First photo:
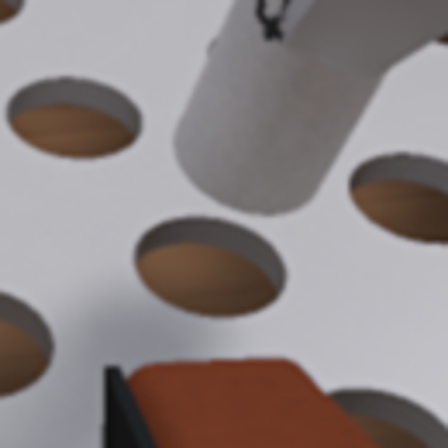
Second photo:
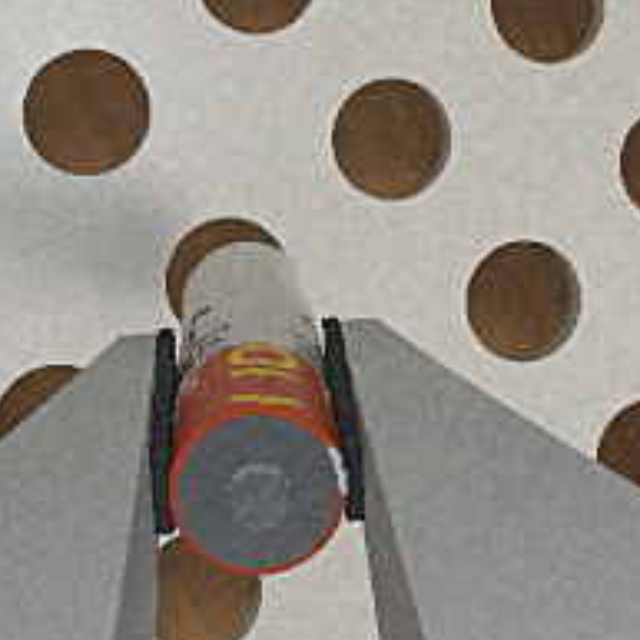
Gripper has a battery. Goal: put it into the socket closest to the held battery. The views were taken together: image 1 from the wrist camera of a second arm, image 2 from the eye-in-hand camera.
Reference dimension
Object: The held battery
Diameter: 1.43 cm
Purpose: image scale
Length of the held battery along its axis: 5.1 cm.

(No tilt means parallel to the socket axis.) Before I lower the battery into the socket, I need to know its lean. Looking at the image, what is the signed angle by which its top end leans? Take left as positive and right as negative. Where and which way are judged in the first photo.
-10°
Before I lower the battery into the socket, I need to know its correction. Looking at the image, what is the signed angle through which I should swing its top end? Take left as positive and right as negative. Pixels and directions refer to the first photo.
10°
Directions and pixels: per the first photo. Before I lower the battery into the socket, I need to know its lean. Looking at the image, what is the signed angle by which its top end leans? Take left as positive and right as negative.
-10°
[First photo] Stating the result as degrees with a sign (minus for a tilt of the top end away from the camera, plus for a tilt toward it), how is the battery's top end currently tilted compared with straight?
+7°
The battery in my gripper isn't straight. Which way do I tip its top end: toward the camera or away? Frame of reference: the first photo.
Away from the camera.
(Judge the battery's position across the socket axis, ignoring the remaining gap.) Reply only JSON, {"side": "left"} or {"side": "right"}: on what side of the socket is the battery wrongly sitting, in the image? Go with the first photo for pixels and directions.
{"side": "right"}
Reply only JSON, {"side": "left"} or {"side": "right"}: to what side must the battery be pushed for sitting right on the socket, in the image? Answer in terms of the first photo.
{"side": "left"}
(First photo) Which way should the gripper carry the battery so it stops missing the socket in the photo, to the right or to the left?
It should carry it to the left.
